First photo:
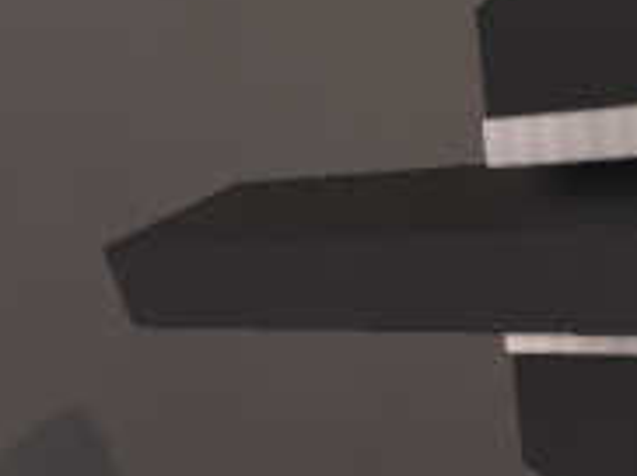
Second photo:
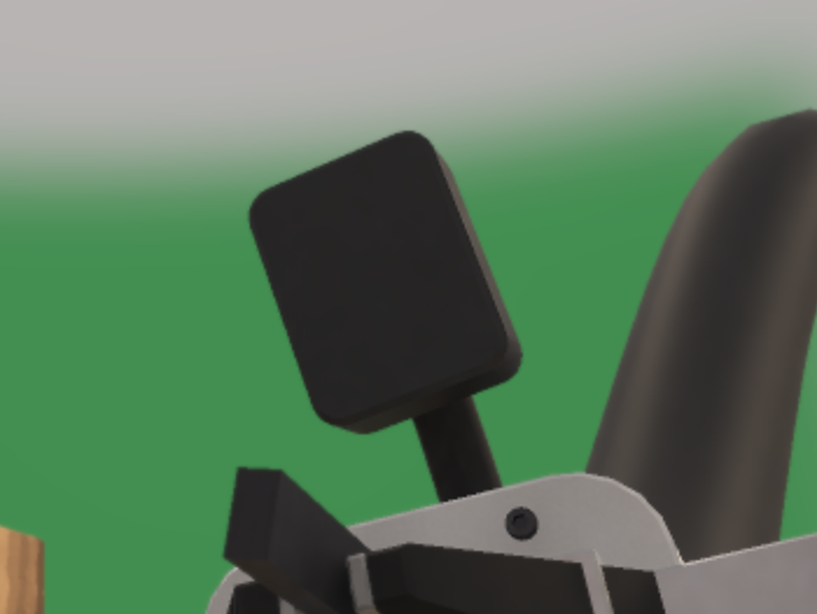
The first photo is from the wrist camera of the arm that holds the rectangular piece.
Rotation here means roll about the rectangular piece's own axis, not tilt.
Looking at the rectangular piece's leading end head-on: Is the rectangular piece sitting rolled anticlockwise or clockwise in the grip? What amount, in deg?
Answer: clockwise, 18°
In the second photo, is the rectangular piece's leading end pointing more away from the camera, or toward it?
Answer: toward
